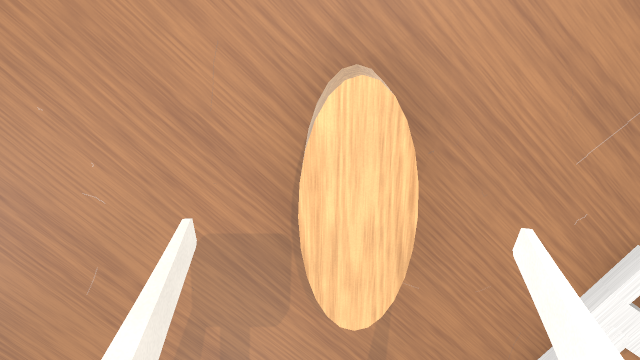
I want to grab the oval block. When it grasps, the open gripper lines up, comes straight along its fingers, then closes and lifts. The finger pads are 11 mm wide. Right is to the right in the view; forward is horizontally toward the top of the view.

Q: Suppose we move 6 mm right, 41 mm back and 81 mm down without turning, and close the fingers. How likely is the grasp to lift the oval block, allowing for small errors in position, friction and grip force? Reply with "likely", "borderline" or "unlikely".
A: borderline

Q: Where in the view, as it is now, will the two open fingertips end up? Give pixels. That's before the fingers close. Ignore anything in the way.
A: (260, 227) and (448, 232)

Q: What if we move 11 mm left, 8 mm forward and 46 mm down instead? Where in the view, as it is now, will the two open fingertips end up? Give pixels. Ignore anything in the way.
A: (196, 152) and (440, 159)
